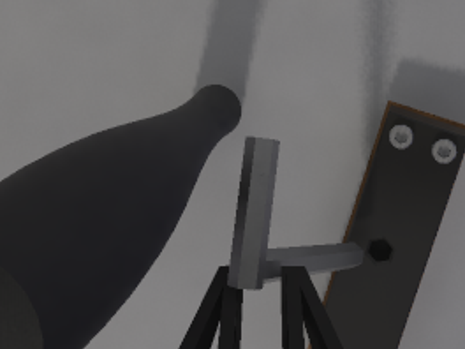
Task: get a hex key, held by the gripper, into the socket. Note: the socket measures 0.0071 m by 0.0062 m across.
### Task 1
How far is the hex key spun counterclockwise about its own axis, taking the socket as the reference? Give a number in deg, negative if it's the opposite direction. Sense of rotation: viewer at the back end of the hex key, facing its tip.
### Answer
15
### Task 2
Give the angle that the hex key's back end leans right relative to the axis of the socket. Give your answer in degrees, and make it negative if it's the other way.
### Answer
-15
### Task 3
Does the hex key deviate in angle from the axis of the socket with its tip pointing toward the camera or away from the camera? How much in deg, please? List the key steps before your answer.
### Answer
Tip at [353, 255]
50 mm back along its center line: [286, 263]
If it were straight, that would be at [329, 337]
The difference has a component of 52.6 px toward the camera
At about 4.51 px/mm, that's 52.6 / 4.51 = 11.7 mm
Its back end leans asin(11.7 / 50) = 14° that way, so its tip points away from the camera
Answer: away, 14 degrees
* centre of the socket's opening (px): [380, 251]
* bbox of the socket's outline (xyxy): [368, 240, 392, 262]
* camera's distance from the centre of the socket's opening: 22.2 cm
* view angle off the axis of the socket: 20 degrees
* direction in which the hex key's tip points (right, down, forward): [0.38, 0.21, 0.90]
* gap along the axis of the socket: 7.8 mm
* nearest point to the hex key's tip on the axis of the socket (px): [378, 261]
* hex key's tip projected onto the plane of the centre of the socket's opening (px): [356, 245]
